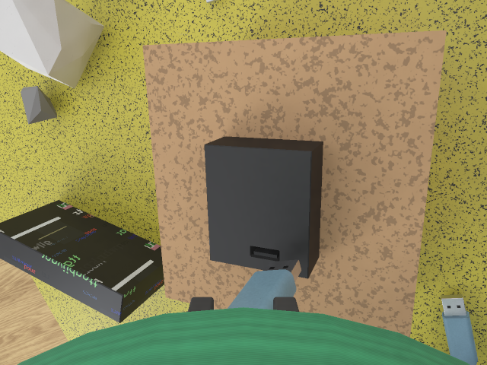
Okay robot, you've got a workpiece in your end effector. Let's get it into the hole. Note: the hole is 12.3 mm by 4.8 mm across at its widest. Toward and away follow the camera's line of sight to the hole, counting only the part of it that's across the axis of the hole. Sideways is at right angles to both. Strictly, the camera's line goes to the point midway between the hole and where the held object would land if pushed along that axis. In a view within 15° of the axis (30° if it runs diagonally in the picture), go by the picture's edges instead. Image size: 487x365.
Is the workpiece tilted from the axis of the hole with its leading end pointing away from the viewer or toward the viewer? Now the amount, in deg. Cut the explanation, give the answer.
0.0 deg
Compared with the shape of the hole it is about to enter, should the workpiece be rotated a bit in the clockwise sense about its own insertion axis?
Yes
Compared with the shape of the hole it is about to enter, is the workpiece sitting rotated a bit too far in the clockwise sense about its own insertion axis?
No
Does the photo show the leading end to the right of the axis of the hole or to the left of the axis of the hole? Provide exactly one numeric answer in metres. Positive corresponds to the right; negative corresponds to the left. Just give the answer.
0.009
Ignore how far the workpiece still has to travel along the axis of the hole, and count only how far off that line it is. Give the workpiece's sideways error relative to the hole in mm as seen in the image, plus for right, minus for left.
+9 mm
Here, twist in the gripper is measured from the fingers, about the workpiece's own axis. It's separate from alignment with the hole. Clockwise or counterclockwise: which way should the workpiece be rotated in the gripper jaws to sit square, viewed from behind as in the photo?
Clockwise
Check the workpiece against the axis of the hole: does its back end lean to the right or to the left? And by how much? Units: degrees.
0.1 deg right
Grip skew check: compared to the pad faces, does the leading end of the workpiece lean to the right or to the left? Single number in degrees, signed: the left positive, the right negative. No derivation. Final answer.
-22.8
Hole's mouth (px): (264, 253)
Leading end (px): (285, 266)
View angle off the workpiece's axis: 32.9 deg
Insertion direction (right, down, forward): [0.39, -0.27, 0.88]
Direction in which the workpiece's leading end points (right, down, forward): [0.39, -0.27, 0.88]
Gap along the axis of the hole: 0.005 m
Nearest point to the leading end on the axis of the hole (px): (260, 259)
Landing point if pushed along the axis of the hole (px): (288, 259)
